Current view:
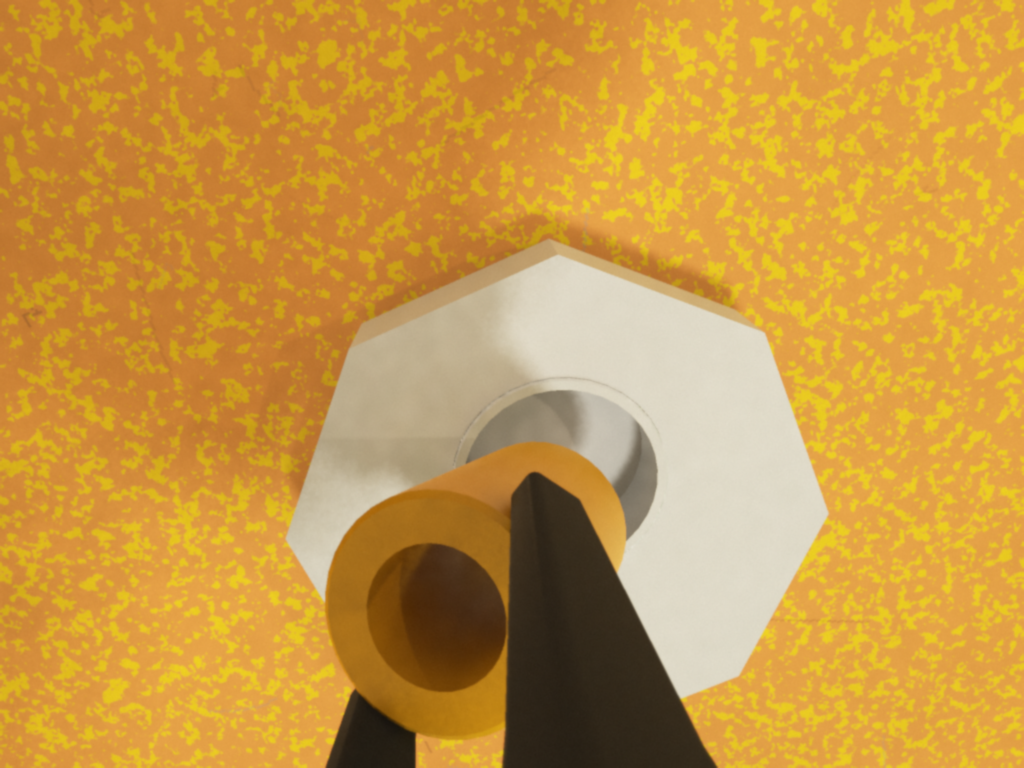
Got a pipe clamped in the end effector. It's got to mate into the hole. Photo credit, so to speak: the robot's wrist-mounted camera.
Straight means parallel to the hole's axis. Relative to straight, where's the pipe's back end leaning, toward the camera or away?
It's leaning toward the camera.

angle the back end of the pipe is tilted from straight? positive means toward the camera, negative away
+19°

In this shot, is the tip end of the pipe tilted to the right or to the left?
It's tilted to the right.

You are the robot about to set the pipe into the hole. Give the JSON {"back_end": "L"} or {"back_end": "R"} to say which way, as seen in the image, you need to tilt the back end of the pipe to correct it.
{"back_end": "R"}

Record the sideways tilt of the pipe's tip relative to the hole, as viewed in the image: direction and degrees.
Right, 17°

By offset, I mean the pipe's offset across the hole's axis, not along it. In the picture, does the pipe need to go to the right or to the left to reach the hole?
It needs to go to the right.

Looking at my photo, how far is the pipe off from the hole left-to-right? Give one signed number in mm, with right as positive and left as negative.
-6.2 mm

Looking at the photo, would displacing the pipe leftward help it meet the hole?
No

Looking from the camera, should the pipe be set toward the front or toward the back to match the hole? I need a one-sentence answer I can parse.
It should be set toward the front.

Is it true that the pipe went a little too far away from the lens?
Yes
